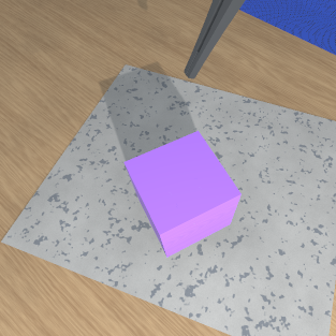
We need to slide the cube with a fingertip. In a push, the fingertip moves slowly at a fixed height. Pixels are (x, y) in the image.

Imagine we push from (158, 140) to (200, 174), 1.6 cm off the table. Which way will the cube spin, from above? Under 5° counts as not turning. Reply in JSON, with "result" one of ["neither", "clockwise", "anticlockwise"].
{"result": "clockwise"}
